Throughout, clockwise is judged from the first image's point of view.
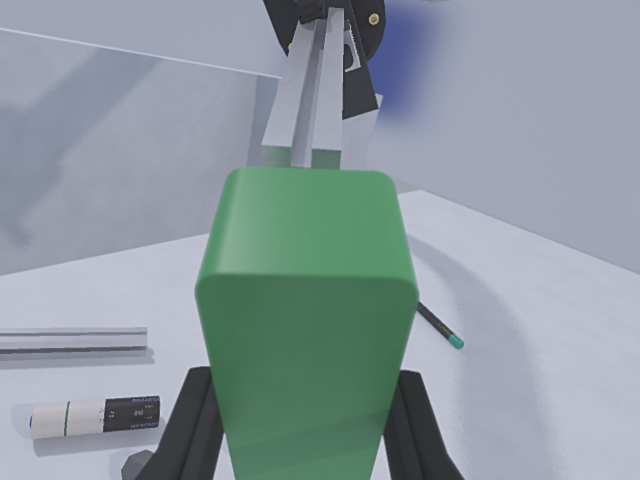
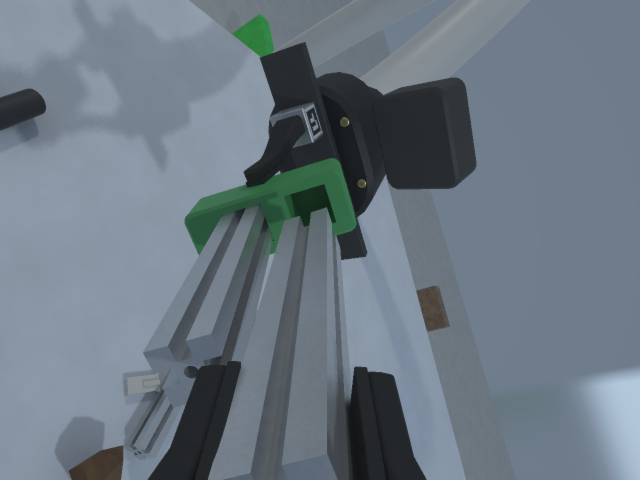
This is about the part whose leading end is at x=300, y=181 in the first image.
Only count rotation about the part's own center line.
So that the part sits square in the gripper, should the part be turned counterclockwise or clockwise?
Counterclockwise
